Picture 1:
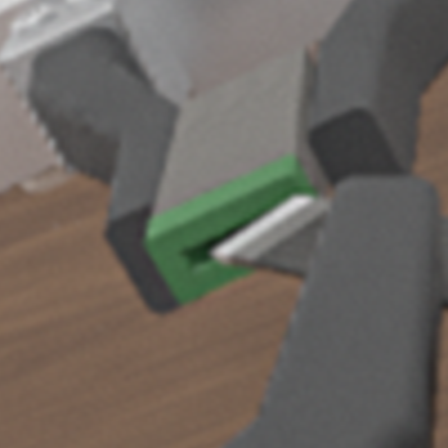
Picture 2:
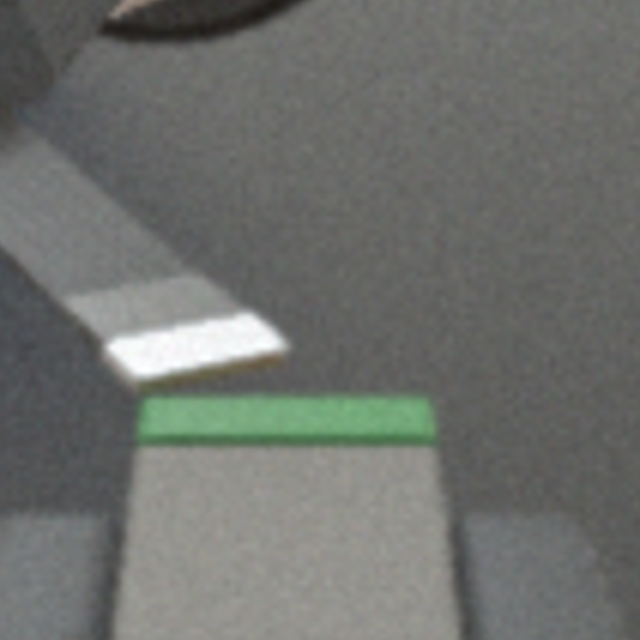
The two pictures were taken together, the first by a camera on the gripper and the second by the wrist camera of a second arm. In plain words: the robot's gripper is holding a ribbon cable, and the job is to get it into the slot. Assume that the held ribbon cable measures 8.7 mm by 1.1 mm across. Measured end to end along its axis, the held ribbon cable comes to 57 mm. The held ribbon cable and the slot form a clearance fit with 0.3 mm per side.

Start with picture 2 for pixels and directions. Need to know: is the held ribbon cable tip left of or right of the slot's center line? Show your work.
Tip at [213, 369], slot at [286, 460]
Gap along the axis ≈ 6.8 mm
Pushed straight in, it lands at [209, 418]
Its miss has a component of 78.3 px left
Scale that way ≈ 19.58 px/mm
Offset = 78.3 / 19.58 = 4.0 mm
Final answer: Left
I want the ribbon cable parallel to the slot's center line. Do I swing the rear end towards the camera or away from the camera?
Away
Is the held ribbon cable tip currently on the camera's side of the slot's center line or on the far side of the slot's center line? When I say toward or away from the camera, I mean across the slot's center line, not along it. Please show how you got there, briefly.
Picture 2: tip at [213, 369], slot at [286, 460]
Picture 1: tip at [258, 229], slot at [235, 240]
Let g be the gap along the axis, d the offset away from picture 2's camera, and s the offset to the right in picture 2
s ≈ -4.0 mm
In picture 2 it looks 4.9 mm out along the axis: 0.4 g - 0.92 d - 0.03 s = 4.9
In picture 1 it looks -1.2 mm out along the axis: 0.39 g + 0.72 d + 0.57 s = -1.2
Solving: g = 6.9 mm, d = -2.2 mm
Final answer: Camera's side
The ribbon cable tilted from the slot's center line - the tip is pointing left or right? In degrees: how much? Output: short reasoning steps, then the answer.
Tip at [213, 369]
20 mm back along its center line: [57, 227]
If it were straight, that would be at [221, 246]
The difference has a component of 161.9 px left
At about 16.89 px/mm, that's 161.9 / 16.89 = 9.6 mm
Its rear end leans asin(9.6 / 20) = 29° that way, so its tip points right
Final answer: Right, 29°
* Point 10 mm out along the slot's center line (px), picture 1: [228, 286]
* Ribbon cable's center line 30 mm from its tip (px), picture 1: [397, 252]
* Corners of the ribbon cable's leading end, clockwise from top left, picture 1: [213, 251], [296, 196], [302, 206], [219, 262]
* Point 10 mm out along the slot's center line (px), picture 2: [286, 388]
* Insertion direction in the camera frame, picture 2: [0.00, 0.44, -0.90]
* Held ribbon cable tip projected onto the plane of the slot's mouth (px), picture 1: [262, 199]
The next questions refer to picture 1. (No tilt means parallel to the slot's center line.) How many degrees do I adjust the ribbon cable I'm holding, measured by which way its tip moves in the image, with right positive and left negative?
19°
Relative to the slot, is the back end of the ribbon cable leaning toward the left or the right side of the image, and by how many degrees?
Toward the right side, 19 degrees
